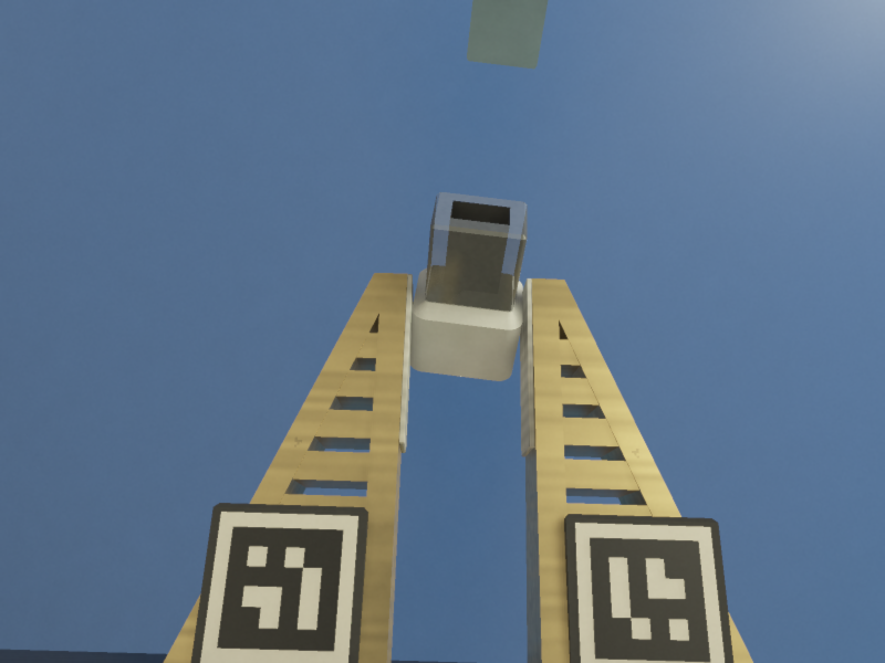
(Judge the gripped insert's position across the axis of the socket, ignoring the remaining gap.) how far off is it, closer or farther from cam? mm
closer, 3.3 mm
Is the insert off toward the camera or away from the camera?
toward the camera
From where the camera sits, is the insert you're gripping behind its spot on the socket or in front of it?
In front
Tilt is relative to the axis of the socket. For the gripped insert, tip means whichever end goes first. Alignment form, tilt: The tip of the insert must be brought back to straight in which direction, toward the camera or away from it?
The tip must be brought back 5° away from the camera.
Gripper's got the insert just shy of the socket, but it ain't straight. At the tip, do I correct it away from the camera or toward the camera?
Away
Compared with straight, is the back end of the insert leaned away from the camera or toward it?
Away from the camera
